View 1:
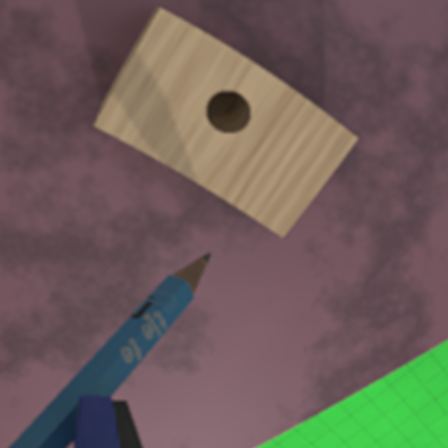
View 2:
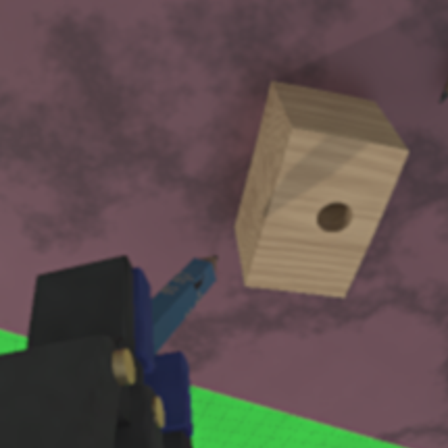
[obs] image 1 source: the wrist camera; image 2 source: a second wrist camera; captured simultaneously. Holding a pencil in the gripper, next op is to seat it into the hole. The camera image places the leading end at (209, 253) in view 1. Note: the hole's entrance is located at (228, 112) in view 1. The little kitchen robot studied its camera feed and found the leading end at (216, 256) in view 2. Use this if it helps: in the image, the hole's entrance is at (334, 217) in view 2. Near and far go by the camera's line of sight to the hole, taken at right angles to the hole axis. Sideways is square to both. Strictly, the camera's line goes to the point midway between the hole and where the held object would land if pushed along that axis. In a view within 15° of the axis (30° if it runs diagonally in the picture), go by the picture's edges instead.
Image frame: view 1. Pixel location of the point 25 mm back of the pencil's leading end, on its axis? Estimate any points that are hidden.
(170, 299)
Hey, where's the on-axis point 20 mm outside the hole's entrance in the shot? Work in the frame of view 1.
(239, 127)
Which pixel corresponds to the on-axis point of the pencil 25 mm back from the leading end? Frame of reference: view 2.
(195, 278)
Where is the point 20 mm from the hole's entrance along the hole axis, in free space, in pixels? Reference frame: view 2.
(349, 256)
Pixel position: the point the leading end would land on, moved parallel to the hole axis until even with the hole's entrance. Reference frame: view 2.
(214, 242)
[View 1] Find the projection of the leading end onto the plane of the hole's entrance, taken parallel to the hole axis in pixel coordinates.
(207, 243)
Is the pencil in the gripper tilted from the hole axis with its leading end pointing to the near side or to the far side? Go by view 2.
far side
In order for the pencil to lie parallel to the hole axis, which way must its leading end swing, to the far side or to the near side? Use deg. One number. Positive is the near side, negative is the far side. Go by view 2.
29
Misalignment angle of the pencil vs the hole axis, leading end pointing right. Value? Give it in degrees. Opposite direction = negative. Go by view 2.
11
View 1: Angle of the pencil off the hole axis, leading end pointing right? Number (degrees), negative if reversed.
31
